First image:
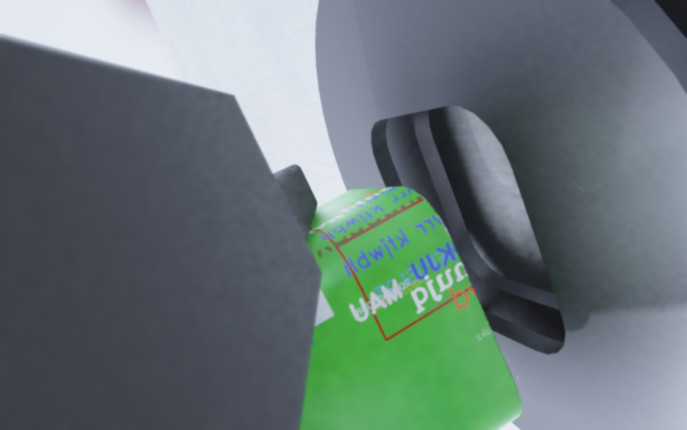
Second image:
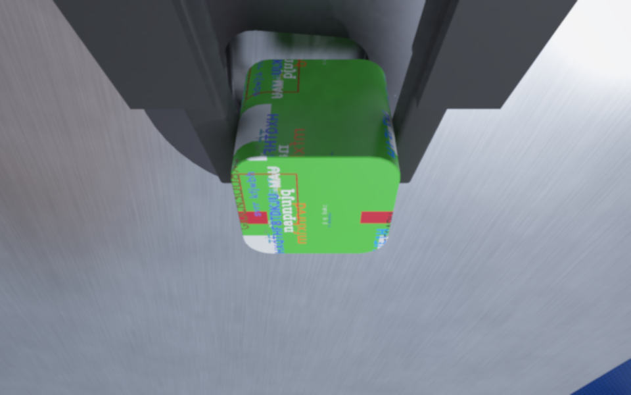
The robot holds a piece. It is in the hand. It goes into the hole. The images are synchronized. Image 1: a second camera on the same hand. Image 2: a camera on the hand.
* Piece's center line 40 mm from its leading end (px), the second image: (315, 195)
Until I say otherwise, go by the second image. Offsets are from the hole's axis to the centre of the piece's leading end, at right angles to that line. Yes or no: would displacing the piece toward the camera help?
No
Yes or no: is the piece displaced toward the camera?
Yes
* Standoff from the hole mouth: 14 mm
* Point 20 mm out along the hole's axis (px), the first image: (380, 268)
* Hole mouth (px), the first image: (452, 227)
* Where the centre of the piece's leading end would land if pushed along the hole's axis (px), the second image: (316, 92)
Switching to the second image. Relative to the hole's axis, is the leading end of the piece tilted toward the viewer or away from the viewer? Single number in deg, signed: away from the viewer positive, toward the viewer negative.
-1
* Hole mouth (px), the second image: (295, 96)
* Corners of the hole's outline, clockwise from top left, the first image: (360, 124), (487, 97), (581, 372), (432, 302)
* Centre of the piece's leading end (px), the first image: (421, 290)
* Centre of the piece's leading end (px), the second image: (315, 114)
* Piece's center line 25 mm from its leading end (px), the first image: (324, 348)
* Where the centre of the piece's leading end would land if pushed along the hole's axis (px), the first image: (470, 260)
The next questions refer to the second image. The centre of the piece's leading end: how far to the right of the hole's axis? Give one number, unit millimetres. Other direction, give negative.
+8
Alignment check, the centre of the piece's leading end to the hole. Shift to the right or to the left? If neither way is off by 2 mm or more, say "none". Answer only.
Left
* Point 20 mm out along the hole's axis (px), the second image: (293, 128)
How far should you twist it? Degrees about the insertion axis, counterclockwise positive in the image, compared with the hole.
-4
